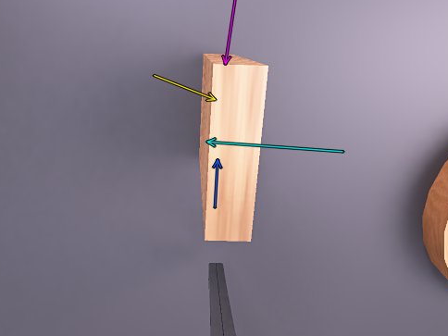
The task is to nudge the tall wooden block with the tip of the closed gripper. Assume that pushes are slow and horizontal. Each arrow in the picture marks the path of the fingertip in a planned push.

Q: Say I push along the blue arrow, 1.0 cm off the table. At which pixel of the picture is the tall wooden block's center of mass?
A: (222, 127)

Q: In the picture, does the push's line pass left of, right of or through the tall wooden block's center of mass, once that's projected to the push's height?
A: Through it

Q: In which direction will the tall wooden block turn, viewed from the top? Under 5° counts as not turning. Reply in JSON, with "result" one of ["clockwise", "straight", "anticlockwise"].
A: {"result": "straight"}
